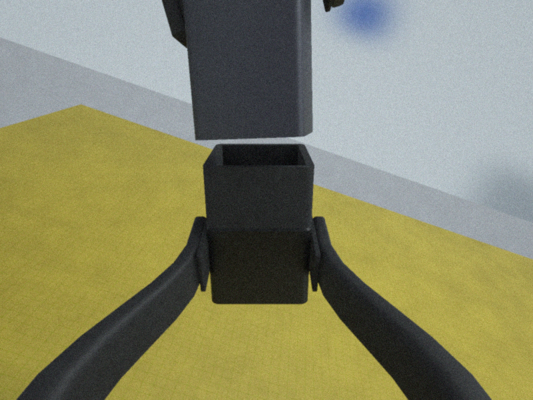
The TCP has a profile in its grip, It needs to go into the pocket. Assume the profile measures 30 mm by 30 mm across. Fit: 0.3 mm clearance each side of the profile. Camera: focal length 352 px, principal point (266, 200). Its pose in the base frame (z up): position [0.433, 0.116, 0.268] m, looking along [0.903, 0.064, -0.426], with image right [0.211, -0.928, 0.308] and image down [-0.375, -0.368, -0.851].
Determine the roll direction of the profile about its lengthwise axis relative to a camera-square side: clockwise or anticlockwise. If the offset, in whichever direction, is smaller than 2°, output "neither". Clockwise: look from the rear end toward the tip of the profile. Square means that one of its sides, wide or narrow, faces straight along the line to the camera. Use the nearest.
clockwise
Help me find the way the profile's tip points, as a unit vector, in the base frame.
[-0.15, -0.38, -0.91]
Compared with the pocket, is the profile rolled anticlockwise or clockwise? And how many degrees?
12° clockwise
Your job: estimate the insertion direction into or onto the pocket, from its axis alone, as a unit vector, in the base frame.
[-0.03, -0.32, -0.95]
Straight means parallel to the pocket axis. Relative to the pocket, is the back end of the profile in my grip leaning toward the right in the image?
No
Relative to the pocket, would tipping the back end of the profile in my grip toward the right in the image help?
Yes
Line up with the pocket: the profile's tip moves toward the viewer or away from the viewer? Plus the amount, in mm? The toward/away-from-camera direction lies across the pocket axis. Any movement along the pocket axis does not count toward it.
18.6 mm away
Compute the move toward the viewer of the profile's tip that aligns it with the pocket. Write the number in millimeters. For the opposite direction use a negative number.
-18.6
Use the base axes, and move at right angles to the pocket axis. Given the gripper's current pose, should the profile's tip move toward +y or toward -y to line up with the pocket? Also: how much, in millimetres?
3.9 mm +y
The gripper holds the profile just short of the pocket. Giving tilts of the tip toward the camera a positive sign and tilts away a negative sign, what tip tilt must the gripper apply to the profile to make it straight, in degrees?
-8°
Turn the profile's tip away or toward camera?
away
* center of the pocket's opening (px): (259, 153)
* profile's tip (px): (259, 135)
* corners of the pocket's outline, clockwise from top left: (222, 145), (298, 145), (306, 165), (210, 165)
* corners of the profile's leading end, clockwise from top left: (192, 140), (227, 134), (313, 131), (303, 136)
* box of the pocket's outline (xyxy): [210, 145, 306, 165]
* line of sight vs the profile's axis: 87°
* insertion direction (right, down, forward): [0.00, 0.93, 0.36]
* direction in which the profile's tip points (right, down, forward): [0.04, 0.97, 0.22]
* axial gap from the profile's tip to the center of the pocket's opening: 10.1 mm
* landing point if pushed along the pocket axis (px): (259, 168)
